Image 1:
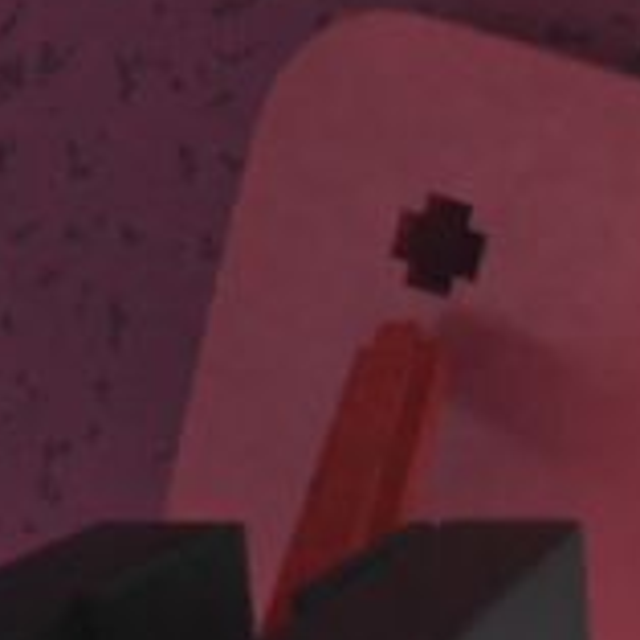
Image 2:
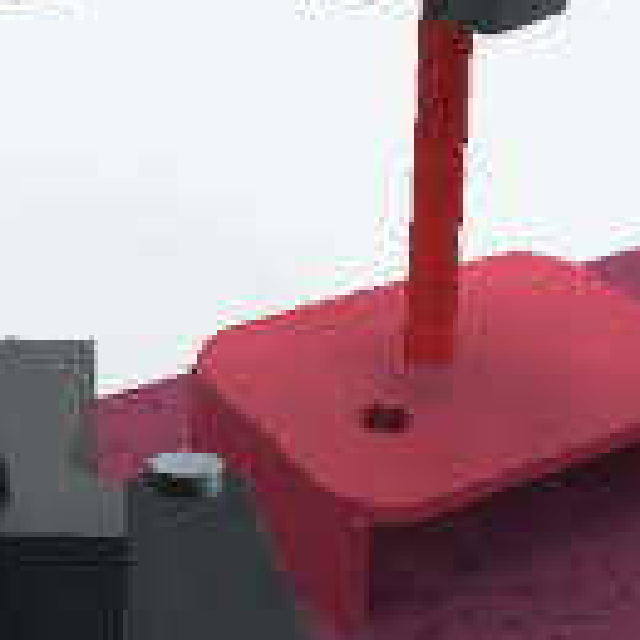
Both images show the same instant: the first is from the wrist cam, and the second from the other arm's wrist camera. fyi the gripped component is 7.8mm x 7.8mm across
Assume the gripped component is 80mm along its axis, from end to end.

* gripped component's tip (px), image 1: [403, 362]
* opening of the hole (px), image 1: [438, 245]
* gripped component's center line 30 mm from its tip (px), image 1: [360, 505]
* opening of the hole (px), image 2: [385, 418]
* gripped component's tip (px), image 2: [428, 361]
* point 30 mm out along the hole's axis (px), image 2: [400, 258]
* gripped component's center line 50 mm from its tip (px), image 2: [444, 55]
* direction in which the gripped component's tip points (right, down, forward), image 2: [-0.02, 0.97, 0.23]
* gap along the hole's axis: 0.0072 m
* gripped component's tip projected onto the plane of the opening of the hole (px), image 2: [424, 397]
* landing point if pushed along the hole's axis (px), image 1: [430, 354]
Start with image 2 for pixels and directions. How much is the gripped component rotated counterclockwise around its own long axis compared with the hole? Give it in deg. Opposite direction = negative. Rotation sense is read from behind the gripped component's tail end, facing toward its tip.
18.2
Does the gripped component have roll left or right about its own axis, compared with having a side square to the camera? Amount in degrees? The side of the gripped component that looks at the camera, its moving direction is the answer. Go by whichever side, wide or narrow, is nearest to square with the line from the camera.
Can't tell exactly from this view: probably between 50.0° left and 5.0° left. I'd look again from closer, or from another side.
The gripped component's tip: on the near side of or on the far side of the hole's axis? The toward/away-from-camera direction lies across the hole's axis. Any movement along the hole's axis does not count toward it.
far side
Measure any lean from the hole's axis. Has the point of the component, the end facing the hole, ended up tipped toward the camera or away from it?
Toward the camera
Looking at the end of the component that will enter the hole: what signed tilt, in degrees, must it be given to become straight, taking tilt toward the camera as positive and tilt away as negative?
-20.2°
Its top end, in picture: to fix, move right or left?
right
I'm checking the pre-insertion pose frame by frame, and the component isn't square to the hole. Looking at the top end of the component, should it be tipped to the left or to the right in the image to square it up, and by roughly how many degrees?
To the right, about 3.1°
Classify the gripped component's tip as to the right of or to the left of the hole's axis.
right
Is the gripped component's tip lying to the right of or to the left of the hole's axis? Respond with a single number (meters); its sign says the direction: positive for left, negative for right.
-0.0062
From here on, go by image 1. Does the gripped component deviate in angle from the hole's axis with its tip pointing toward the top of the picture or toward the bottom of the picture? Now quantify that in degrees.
up, 17.5°
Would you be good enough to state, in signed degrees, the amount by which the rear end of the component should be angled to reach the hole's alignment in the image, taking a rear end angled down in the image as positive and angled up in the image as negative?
-17.5°
